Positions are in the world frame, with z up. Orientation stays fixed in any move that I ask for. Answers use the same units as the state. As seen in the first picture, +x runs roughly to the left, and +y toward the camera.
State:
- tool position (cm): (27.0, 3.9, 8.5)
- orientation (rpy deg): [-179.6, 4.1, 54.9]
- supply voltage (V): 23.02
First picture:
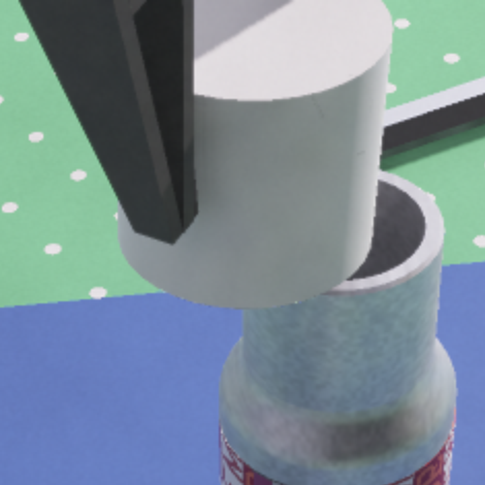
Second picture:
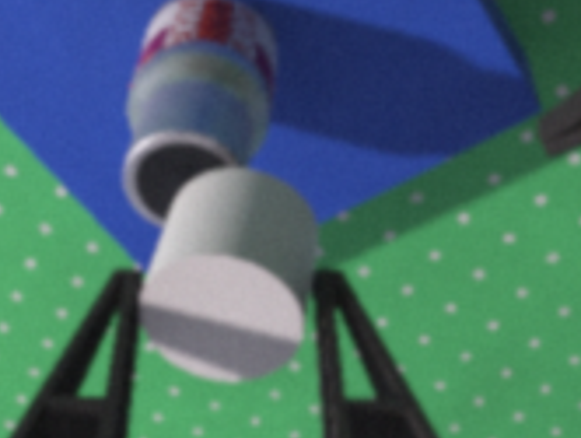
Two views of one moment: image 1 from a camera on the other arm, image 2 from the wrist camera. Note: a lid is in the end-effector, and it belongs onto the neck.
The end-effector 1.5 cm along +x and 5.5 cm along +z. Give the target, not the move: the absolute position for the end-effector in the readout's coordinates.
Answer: (28.5, 3.9, 14.0)
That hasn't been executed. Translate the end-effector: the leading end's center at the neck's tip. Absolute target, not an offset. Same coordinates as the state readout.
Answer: (26.0, 3.4, 8.1)
